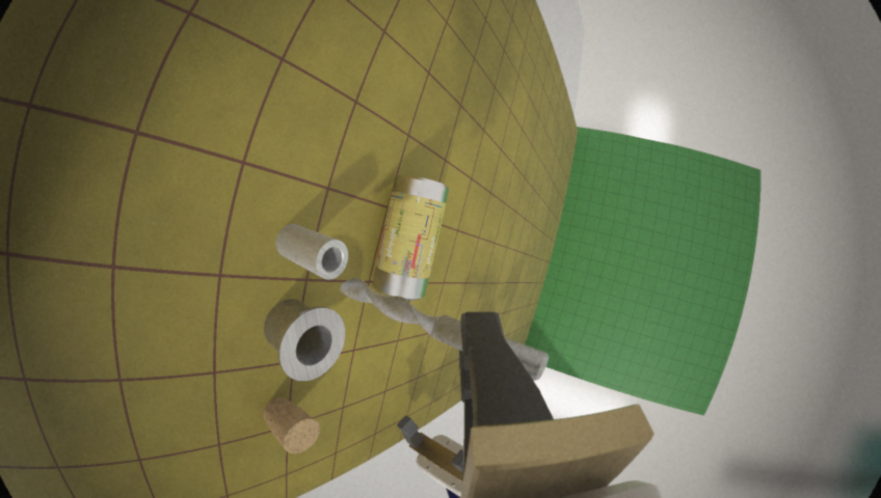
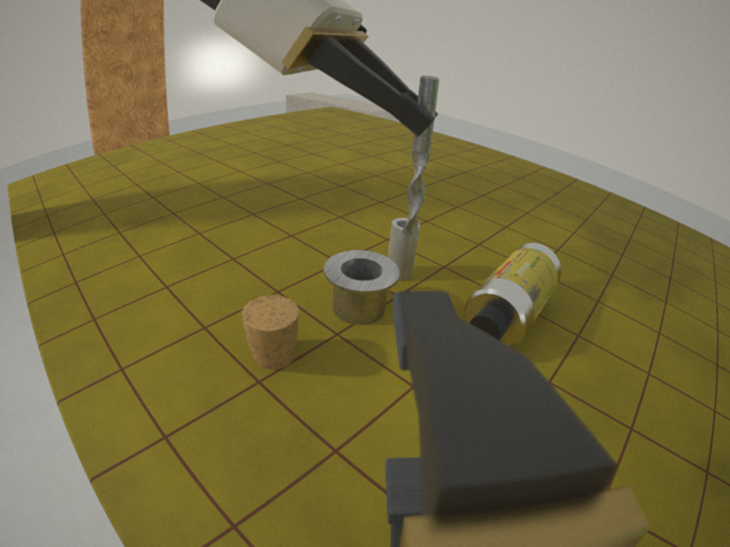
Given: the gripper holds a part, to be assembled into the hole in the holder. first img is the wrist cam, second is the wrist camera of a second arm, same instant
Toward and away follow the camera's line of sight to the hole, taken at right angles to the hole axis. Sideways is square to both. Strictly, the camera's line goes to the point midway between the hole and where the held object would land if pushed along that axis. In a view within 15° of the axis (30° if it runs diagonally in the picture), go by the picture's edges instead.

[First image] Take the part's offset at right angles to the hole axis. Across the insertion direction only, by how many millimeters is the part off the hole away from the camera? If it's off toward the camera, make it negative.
+15.3 mm
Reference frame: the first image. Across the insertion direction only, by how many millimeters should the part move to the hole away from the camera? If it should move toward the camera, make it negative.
-15.3 mm
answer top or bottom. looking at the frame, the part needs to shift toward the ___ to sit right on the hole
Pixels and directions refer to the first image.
top
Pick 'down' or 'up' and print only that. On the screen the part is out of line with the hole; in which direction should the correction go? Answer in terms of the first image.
up
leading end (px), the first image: (347, 284)
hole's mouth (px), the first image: (332, 259)
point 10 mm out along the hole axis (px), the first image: (345, 265)
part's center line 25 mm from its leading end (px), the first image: (382, 301)
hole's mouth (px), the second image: (405, 224)
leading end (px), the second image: (410, 234)
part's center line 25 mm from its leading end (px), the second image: (414, 198)
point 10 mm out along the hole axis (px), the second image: (407, 210)
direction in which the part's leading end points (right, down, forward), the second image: [-0.07, 0.83, 0.55]
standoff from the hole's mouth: 1.2 mm
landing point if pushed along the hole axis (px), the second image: (409, 235)
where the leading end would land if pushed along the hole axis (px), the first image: (346, 283)
